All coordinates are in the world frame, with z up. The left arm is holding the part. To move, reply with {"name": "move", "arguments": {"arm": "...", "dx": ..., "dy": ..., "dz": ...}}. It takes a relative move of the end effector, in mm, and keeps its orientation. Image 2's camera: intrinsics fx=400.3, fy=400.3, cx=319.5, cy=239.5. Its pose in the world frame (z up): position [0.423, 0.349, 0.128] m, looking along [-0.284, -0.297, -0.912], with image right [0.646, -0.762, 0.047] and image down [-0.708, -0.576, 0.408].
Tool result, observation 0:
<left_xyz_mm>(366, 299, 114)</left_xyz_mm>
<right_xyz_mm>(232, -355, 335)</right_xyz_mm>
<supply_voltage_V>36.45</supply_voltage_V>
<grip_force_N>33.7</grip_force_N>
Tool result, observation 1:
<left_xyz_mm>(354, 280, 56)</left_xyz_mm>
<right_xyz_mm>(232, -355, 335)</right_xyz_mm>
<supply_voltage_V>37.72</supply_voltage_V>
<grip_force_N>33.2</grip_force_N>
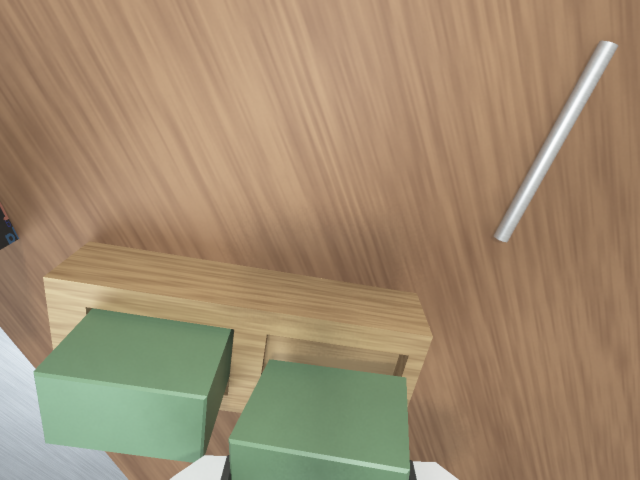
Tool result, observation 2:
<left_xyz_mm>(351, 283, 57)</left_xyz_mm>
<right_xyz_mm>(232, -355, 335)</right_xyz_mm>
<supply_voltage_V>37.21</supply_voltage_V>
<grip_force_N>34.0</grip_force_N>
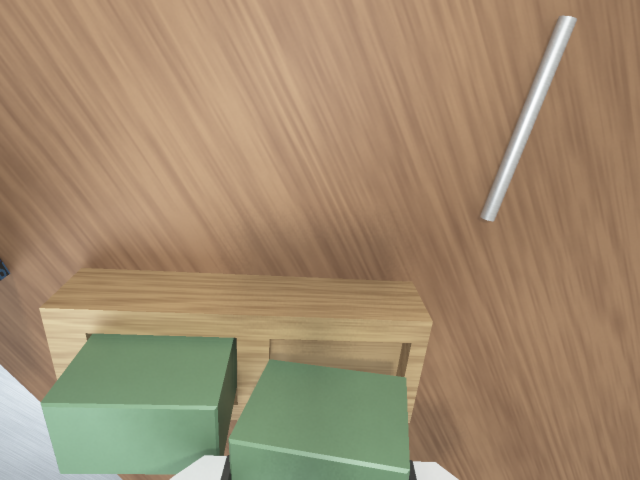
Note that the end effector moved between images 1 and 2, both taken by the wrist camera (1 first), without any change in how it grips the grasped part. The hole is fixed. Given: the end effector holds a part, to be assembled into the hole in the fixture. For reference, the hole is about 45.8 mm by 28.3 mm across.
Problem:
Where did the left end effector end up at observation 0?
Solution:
(366, 299, 114)
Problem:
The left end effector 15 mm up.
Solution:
{"name": "move", "arguments": {"arm": "left", "dx": 0, "dy": 0, "dz": 15}}
